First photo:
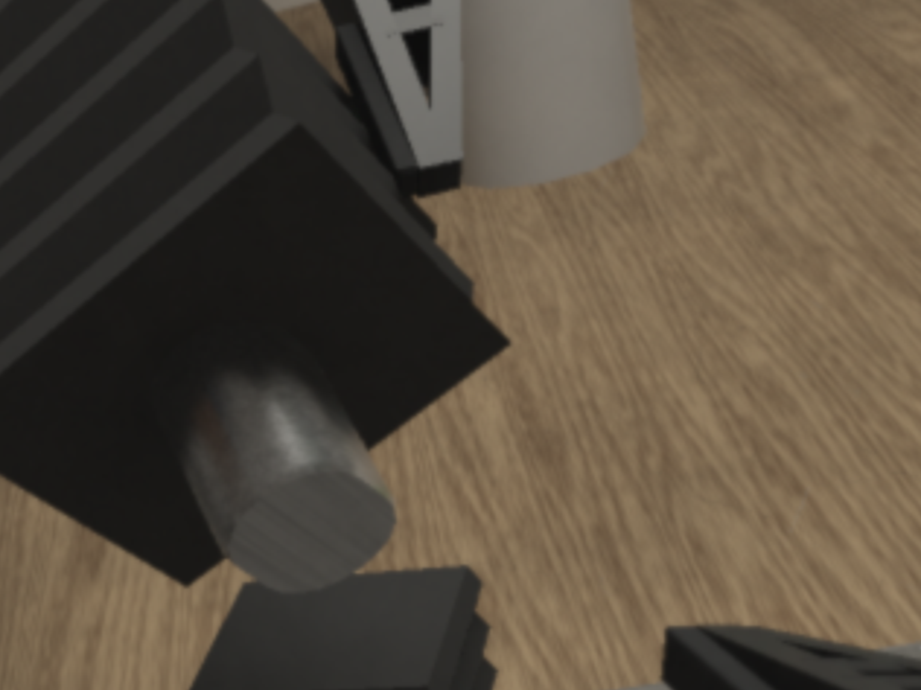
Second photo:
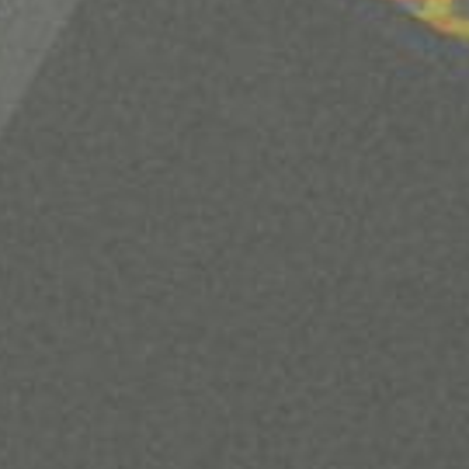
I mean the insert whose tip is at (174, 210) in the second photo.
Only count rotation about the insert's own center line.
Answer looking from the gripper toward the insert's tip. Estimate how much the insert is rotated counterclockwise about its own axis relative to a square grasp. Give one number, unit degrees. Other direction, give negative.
-31
